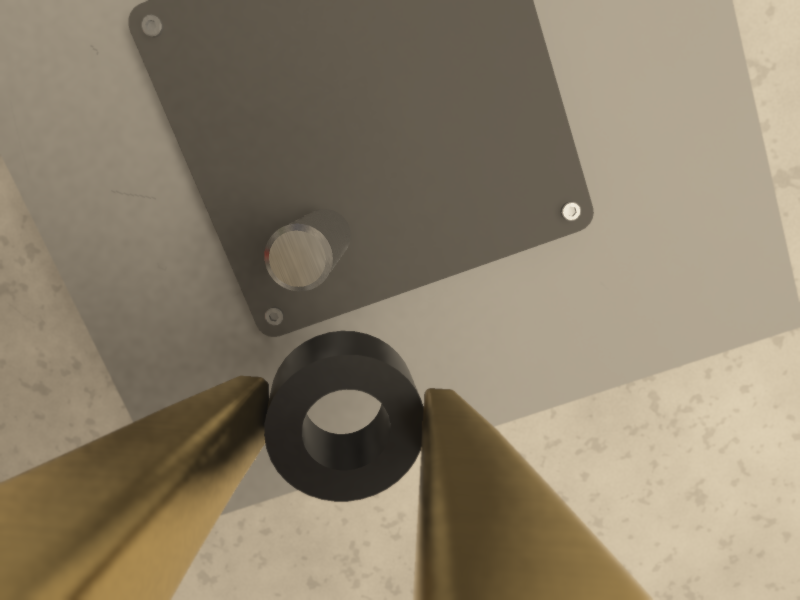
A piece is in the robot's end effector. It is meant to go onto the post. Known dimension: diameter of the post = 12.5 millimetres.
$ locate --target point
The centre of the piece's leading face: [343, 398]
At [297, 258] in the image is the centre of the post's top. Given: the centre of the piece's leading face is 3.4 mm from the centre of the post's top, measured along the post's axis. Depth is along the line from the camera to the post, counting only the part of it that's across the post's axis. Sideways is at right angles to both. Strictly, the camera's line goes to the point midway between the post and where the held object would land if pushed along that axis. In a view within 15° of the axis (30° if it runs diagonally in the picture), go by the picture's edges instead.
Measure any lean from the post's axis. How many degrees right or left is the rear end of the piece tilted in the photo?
9° right.
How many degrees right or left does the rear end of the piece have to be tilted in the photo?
9° left.
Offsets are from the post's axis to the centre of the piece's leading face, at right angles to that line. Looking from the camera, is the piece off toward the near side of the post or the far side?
Far side
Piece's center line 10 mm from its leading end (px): [345, 423]
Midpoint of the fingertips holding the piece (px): [345, 413]
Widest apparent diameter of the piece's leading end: 144 px
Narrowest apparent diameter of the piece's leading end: 131 px
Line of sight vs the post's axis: 14 degrees
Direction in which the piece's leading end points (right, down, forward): [-0.14, -0.24, 0.96]
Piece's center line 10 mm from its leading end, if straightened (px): [336, 422]
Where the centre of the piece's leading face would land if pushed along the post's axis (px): [345, 390]
